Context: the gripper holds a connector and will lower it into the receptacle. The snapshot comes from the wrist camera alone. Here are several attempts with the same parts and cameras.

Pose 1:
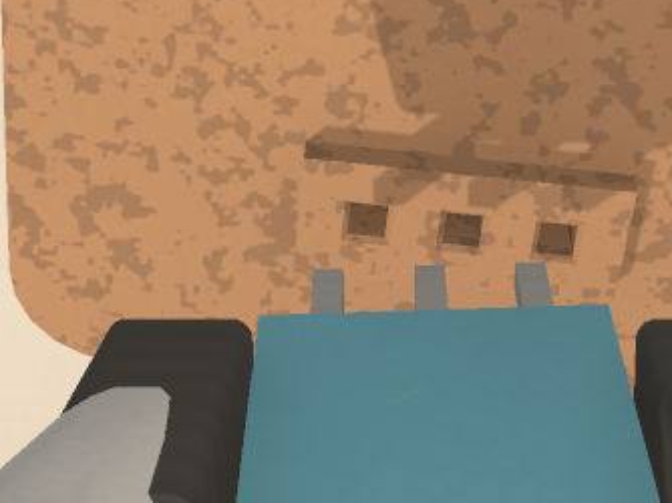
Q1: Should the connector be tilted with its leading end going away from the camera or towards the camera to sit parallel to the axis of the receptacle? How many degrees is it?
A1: 1 deg towards
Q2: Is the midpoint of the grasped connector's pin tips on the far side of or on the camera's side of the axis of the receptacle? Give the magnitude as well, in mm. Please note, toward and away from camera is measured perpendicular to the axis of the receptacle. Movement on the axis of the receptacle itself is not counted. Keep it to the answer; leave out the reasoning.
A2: 0.0 mm
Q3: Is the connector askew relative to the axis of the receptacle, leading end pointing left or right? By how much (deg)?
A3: 3 deg left
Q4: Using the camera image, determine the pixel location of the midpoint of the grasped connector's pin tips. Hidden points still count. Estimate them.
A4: (429, 277)
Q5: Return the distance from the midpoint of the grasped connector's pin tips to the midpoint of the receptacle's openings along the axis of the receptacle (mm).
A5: 6.1

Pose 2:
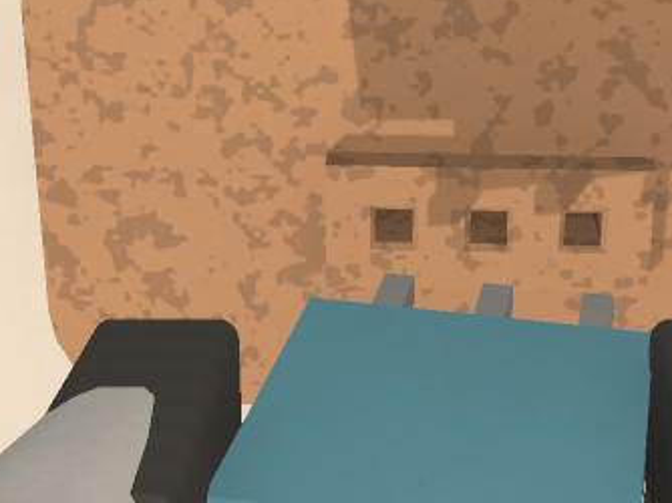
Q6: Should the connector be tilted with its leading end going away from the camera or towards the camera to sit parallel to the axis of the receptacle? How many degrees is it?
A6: 1 deg towards
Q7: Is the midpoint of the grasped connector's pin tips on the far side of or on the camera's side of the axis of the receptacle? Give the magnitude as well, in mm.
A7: 2.2 mm to the far side
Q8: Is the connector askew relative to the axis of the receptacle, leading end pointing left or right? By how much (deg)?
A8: 11 deg right
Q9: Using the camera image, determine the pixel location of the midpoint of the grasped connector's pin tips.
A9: (497, 297)
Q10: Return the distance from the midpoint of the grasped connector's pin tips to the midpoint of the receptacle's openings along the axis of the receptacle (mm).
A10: 7.1

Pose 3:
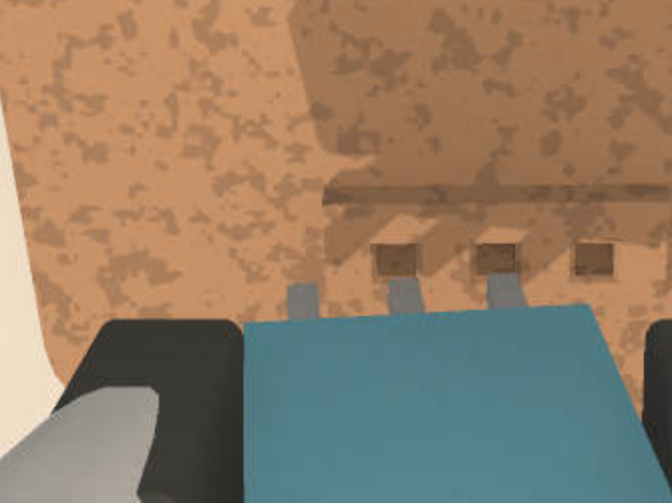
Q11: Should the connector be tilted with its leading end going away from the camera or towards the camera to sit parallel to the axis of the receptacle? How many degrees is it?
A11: 5 deg towards
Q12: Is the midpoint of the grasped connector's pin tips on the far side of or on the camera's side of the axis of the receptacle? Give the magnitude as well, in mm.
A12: 1.3 mm to the far side
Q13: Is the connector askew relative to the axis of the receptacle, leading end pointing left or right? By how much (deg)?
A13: 8 deg left
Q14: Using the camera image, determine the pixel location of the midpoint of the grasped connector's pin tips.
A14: (402, 291)
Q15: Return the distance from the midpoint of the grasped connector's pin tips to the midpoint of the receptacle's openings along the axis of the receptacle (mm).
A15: 1.8
